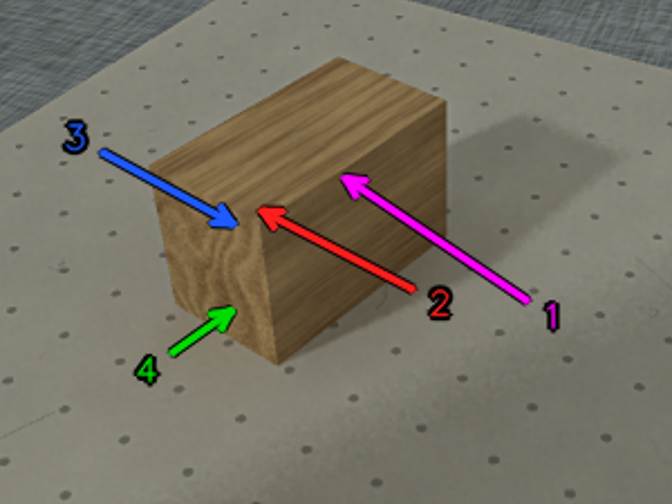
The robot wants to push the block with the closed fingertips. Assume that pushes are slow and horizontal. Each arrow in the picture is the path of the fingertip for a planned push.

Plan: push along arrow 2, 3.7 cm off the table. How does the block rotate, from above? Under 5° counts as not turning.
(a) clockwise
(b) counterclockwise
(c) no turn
a
